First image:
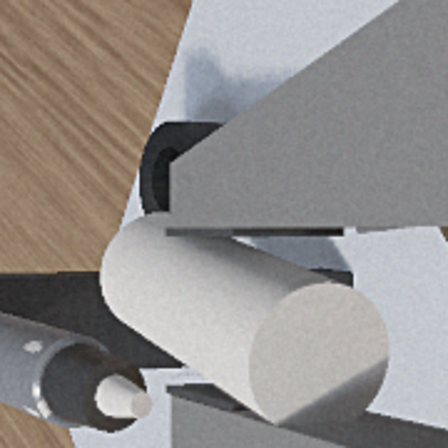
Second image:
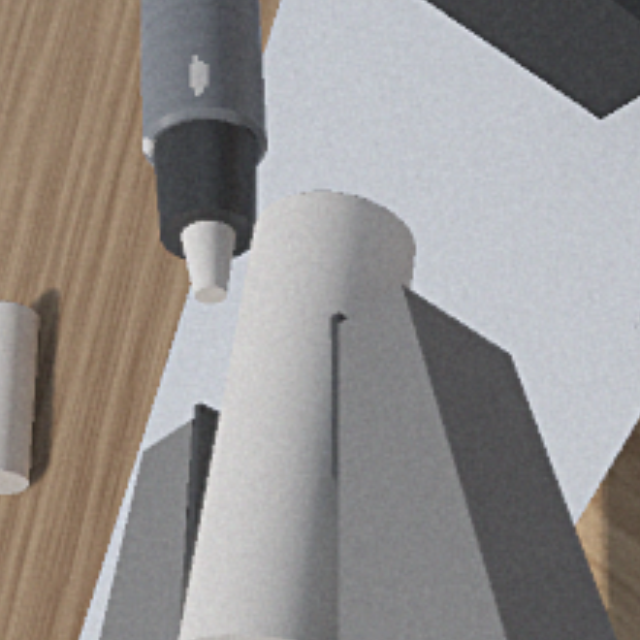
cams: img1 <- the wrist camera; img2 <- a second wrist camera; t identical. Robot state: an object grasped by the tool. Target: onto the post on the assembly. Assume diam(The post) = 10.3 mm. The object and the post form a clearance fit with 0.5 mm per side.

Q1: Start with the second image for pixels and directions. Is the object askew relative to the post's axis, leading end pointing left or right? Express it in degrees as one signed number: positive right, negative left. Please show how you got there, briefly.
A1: Leading end at (335, 239)
30 mm back along its center line: (286, 552)
If it were straight, that would be at (359, 559)
The difference has a component of 72.8 px left
At about 12.75 px/mm, that's 72.8 / 12.75 = 5.7 mm
Its back end leans asin(5.7 / 30) = 11° that way, so its leading end points right
=> 11

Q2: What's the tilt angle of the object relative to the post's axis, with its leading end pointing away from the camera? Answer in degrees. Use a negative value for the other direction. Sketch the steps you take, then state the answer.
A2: If it were straight, the object would be seen about 56° from end-on
It's seen about 55° from end-on
Its back end leans 56 - 55 = 1° closer to the camera, so its leading end points farther from the camera
=> 1

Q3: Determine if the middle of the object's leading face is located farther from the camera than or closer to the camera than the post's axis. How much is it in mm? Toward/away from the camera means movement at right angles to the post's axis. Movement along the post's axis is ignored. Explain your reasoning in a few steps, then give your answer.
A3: The second image: leading end at (335, 239), post at (210, 295)
The first image: leading end at (156, 271), post at (141, 405)
Let g be the gap along the axis, d the offset away from the second image's camera, and s the offset to the right in the second image
s ≈ 11.5 mm
In the second image it looks -4.5 mm out along the axis: 0.85 g + 0.53 d - 0.02 s = -4.5
In the first image it looks -15.3 mm across the axis (down is positive): 0.44 d - 0.9 s = -15.3
Solving: g = 2.0 mm, d = -11.3 mm
=> closer, 11.3 mm

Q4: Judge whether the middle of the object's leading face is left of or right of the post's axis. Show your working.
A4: Leading end at (335, 239), post at (210, 295)
Gap along the axis ≈ 2.0 mm
Pushed straight on, it lands at (333, 220)
Its miss has a component of 127.0 px right
Scale that way ≈ 11.04 px/mm
Offset = 127.0 / 11.04 = 11.5 mm
=> right
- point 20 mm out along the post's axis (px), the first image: (237, 438)
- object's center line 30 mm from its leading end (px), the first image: (271, 333)
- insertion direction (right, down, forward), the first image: [-0.46, -0.06, 0.89]
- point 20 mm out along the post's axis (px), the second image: (217, 488)
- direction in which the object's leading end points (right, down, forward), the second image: [0.13, -0.88, 0.45]
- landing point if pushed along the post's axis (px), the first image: (147, 270)
